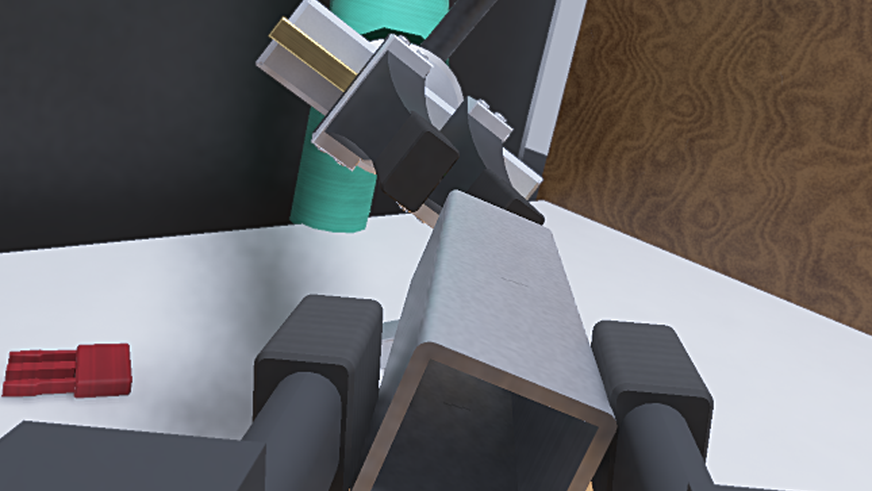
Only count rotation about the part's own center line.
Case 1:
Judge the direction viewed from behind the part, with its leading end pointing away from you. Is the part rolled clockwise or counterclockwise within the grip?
Clockwise
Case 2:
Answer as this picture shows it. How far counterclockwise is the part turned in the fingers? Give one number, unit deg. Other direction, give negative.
-19.1
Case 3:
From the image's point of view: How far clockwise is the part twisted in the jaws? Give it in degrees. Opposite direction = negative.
+19.1
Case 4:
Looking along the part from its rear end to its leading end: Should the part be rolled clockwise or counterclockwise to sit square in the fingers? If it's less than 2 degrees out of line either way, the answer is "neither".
Counterclockwise
